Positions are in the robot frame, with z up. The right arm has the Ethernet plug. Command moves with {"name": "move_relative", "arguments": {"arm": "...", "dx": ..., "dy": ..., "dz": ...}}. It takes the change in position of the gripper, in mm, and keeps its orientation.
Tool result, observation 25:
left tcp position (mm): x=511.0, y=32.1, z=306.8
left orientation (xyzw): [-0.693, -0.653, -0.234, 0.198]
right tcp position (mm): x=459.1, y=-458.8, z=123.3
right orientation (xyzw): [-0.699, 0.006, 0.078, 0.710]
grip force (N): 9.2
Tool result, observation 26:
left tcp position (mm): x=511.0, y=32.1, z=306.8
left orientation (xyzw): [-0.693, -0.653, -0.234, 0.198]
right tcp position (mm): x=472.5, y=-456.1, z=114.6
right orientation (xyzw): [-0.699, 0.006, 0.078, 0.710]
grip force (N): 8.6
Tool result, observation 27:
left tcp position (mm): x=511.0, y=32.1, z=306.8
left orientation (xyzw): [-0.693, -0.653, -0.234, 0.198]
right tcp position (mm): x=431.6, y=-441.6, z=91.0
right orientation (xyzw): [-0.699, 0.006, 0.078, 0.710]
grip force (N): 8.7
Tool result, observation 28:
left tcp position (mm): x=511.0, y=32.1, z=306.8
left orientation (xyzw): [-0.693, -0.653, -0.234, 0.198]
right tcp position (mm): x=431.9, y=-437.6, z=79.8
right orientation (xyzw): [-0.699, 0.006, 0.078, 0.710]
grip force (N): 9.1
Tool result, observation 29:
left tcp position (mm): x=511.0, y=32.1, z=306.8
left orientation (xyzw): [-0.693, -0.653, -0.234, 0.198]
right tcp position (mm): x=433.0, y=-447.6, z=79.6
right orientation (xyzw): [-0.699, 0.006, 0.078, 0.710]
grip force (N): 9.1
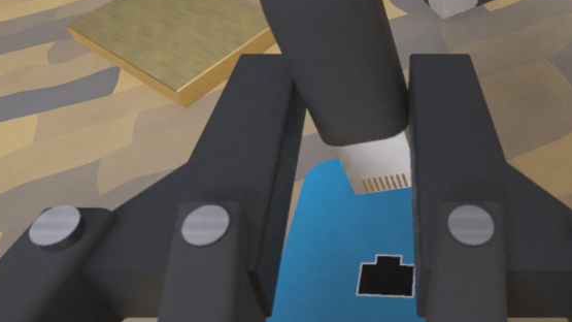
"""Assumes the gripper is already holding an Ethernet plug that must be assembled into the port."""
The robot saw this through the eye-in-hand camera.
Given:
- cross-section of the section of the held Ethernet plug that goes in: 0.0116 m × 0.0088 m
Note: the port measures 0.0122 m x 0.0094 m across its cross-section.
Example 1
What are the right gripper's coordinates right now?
x=433.0, y=-447.6, z=79.6
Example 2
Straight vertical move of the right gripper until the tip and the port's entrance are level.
{"name": "move_relative", "arguments": {"arm": "right", "dx": 0.0, "dy": 0.0, "dz": -36.8}}
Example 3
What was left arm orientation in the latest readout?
[-0.693, -0.653, -0.234, 0.198]
